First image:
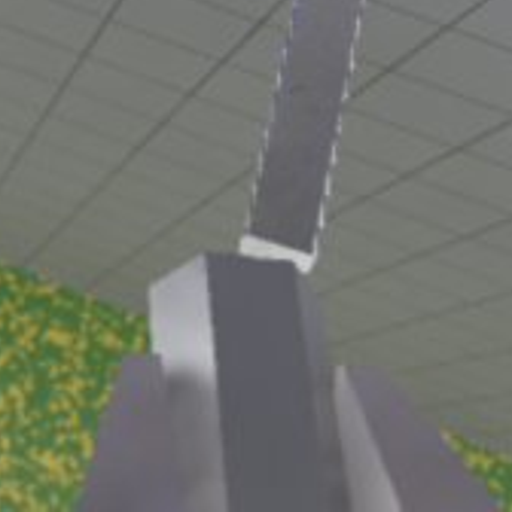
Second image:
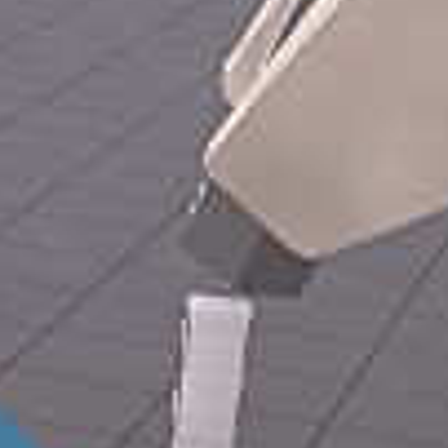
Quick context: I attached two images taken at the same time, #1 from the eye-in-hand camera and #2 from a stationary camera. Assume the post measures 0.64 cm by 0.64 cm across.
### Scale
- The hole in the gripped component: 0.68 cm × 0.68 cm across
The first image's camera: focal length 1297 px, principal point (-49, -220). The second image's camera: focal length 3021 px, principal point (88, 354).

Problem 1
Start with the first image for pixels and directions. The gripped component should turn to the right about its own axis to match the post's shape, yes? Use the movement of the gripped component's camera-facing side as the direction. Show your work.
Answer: Across its leading end, its midline runs from (164, 303) to (306, 277)
Matched to the post, that would run from (159, 288) to (309, 293)
So it's rolled about 24° to the left
Answer: Yes
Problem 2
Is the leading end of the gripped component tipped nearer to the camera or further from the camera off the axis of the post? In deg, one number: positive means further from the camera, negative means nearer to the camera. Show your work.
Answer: If it were straight, the gripped component would be seen about 77° from end-on
It's seen about 62° from end-on
Its rear end leans 77 - 62 = 15° nearer to the camera, so its leading end points further from the camera
Answer: +15
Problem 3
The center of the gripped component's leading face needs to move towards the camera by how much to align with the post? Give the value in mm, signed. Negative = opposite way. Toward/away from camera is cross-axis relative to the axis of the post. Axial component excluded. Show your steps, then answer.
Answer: The first image: leading end at (234, 290), post at (276, 254)
The second image: leading end at (242, 255), post at (220, 305)
Let g be the gap along the axis, d the offset away from the first image's camera, and s the offset to the right in the first image
s ≈ -2.9 mm
In the first image it looks 4.0 mm out along the axis: 0.97 g + 0.25 d = 4.0
In the second image it looks 1.6 mm across the axis (right is positive): -1.0 d + 0.09 s = 1.6
Solving: g = 4.6 mm, d = -1.9 mm
Answer: -1.9
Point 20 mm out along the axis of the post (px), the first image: (227, 488)
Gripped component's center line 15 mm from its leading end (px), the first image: (252, 467)
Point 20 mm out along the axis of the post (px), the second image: (246, 110)
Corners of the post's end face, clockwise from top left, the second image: (188, 293), (250, 301), (252, 317), (189, 310)
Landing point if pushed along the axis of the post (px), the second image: (236, 300)
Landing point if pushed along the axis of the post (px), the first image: (245, 239)
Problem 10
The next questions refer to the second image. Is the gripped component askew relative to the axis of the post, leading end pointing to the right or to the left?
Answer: Left
